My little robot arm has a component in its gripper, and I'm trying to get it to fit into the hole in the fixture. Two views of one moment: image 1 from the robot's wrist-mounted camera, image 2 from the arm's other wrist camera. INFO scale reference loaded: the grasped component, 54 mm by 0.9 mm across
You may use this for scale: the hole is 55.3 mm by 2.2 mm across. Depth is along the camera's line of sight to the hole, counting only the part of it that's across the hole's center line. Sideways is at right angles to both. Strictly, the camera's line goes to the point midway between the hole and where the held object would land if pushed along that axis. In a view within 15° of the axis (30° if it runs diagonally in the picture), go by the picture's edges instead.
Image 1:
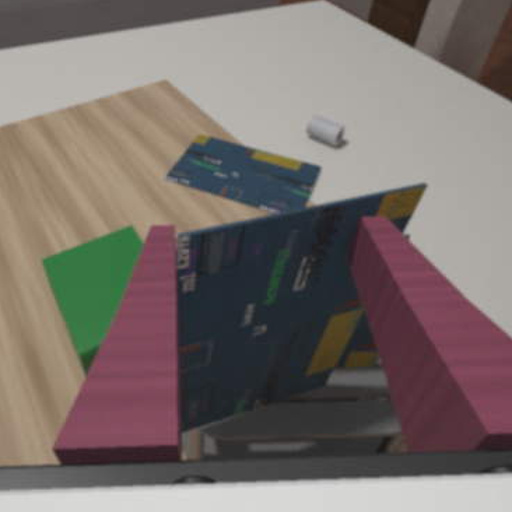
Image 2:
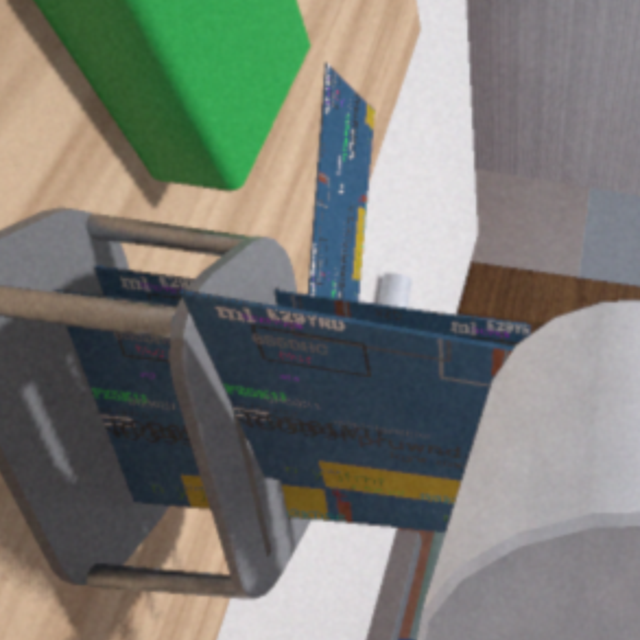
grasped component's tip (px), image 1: (248, 409)
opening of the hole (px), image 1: (302, 399)
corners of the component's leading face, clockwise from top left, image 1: (169, 434), (319, 384), (321, 387), (170, 437)
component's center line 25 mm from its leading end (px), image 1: (261, 368)
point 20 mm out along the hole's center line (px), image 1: (314, 367)
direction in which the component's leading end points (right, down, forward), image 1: [-0.04, 0.77, 0.63]
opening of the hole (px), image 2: (247, 461)
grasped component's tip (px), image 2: (230, 400)
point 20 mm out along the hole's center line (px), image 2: (351, 472)
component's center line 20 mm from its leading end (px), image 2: (346, 418)
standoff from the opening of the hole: 2 mm
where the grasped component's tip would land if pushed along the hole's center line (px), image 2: (220, 399)
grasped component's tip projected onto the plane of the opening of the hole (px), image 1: (248, 411)
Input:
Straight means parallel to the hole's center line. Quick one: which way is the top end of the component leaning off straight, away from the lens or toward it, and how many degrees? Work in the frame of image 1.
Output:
Away from the lens, 1.7°
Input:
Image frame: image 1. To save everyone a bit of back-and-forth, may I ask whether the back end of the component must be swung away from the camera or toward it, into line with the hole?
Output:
Toward
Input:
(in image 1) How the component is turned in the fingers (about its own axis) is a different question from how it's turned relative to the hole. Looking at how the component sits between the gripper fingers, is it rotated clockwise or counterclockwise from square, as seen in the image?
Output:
Counterclockwise
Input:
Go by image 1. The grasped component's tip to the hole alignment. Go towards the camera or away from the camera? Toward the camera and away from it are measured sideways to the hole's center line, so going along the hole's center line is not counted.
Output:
away
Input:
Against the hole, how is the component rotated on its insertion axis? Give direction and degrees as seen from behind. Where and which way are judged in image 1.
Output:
Anticlockwise 16.9°
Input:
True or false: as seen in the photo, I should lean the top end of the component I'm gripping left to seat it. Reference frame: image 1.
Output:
True
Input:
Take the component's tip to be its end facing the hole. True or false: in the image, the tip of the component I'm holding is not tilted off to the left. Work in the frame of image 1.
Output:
False
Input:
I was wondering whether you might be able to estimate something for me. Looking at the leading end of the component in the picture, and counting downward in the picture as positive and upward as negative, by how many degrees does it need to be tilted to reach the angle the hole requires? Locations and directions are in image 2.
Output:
+2.0°
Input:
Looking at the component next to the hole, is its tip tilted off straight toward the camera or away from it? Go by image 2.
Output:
Its tip is tilted off toward the camera.
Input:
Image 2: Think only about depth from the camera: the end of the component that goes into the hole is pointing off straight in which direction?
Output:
Toward the camera
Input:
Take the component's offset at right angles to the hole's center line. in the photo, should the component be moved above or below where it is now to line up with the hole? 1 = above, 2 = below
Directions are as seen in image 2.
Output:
2
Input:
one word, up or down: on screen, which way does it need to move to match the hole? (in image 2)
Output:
down
